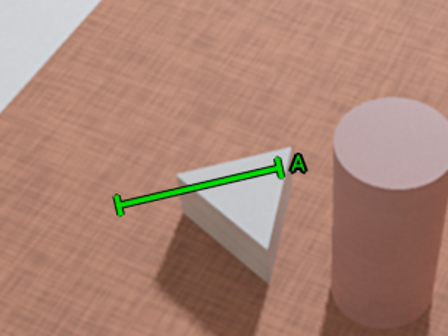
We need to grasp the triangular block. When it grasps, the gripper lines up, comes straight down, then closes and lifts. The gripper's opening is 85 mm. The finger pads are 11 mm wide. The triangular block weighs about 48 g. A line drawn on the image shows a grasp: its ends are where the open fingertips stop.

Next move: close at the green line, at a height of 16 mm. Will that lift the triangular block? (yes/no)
no
